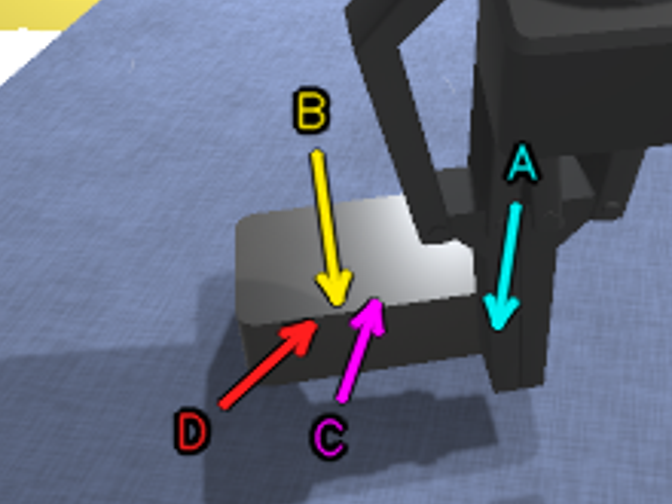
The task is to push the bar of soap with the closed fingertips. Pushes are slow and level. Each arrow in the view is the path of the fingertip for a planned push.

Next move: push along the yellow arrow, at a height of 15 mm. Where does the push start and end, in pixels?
From (316, 154) to (337, 300)

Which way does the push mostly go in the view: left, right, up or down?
down

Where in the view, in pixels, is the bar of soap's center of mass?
(376, 279)

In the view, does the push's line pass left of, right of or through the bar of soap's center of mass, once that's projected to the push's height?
Left of it

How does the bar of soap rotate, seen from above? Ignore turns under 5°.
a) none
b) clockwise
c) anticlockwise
c
